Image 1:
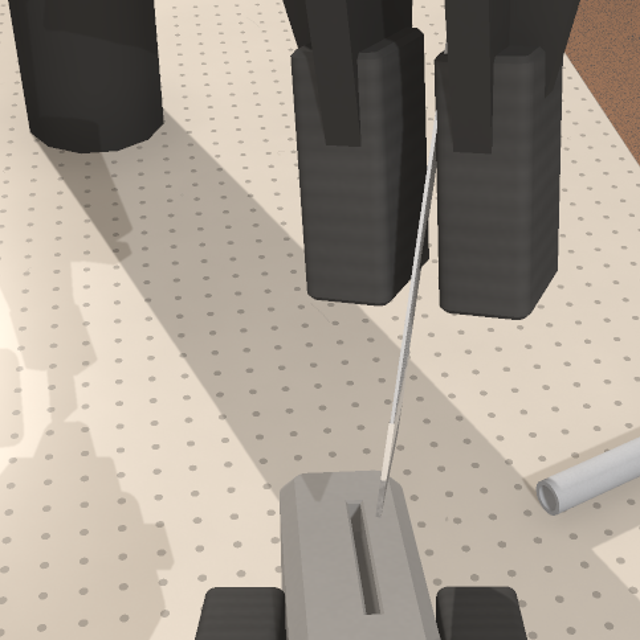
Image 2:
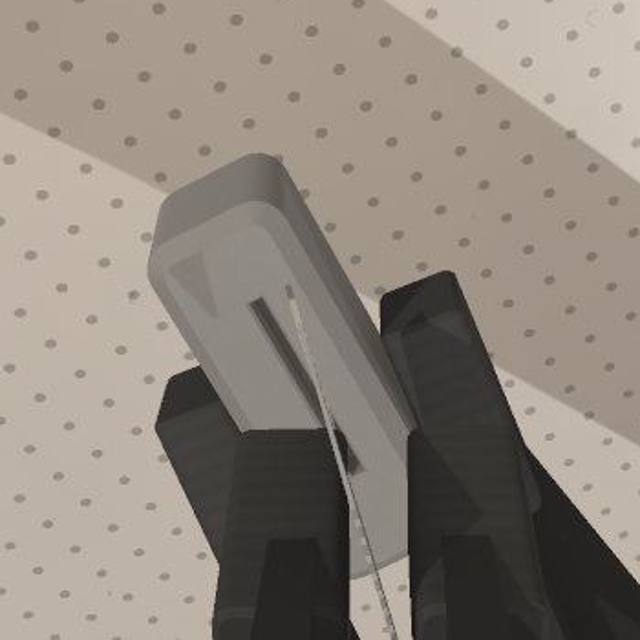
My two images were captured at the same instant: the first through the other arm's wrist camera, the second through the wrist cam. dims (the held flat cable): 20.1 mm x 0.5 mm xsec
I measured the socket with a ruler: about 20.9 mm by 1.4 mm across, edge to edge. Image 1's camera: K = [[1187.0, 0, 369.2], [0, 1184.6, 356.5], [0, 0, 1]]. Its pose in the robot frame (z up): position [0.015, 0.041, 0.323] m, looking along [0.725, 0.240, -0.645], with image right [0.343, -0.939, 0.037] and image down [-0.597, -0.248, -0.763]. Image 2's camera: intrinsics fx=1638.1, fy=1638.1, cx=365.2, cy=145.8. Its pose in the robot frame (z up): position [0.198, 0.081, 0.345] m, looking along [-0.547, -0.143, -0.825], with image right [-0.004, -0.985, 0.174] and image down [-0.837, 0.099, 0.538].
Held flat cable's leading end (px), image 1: (387, 472)
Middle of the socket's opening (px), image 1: (363, 552)
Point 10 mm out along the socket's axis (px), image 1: (363, 468)
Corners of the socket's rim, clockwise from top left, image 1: (348, 501), (360, 501), (380, 612), (366, 612)
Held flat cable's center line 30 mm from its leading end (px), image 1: (428, 192)
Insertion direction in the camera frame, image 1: [-0.01, 0.92, 0.40]
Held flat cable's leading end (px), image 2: (318, 385)
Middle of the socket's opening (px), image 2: (308, 390)
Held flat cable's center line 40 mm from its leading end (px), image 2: (383, 604)
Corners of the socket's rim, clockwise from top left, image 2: (249, 305), (262, 298), (364, 472), (352, 478)
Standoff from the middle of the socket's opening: 7.6 mm
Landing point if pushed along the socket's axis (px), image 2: (317, 349)
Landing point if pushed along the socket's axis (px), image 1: (386, 534)
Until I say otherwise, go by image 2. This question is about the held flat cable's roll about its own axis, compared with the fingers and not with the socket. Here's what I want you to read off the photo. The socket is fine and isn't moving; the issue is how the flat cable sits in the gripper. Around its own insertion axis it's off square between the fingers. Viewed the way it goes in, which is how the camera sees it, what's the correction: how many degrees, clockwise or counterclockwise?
15 degrees clockwise
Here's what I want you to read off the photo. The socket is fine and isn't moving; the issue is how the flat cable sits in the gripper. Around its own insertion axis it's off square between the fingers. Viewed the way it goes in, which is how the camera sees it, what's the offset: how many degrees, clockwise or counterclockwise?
15 degrees counterclockwise
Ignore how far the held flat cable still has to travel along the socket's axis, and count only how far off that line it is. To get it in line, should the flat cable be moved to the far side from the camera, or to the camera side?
To the far side from the camera, 4.3 mm.
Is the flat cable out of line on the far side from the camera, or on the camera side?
On the camera side, 4.3 mm.
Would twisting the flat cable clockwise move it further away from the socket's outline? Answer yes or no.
Yes
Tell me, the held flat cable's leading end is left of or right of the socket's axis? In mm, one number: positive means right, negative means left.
1.0
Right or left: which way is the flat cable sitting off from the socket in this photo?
right
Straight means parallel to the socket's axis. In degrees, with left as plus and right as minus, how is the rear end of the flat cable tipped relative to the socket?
-5°
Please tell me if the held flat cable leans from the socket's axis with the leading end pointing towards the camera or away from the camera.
Away
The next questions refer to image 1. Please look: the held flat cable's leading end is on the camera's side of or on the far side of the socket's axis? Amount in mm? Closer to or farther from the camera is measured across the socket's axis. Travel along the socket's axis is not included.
Far side, 3.7 mm
